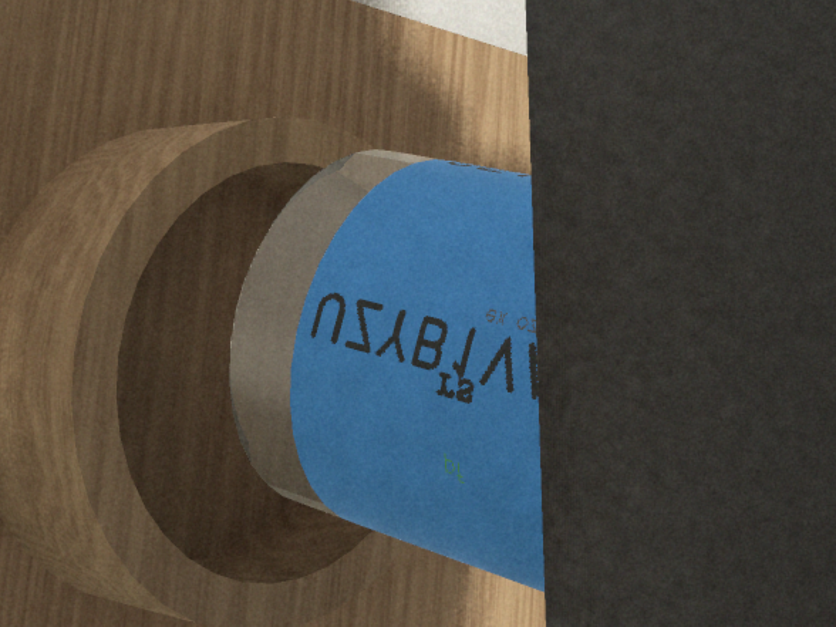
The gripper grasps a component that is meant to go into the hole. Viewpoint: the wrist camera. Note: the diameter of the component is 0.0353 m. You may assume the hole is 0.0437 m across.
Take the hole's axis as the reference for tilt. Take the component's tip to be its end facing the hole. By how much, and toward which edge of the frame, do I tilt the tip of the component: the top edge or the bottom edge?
9° toward the bottom edge

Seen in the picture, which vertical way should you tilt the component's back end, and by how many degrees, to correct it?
Up, 9°

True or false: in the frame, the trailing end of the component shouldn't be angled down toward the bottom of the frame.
True

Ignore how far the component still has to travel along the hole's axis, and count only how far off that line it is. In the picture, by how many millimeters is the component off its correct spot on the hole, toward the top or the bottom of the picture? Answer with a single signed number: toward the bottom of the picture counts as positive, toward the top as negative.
-5.0 mm

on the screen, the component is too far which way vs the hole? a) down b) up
b

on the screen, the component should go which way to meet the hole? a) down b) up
a

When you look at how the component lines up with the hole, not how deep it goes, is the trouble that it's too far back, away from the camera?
No

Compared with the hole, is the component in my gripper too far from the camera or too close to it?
It's too close to the camera.

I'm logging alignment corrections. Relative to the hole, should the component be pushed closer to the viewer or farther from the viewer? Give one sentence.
It should be pushed farther from the viewer.

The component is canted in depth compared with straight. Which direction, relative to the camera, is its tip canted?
Toward the camera

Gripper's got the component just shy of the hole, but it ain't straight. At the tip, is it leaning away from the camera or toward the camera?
Toward

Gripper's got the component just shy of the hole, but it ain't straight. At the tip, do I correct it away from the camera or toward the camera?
Away
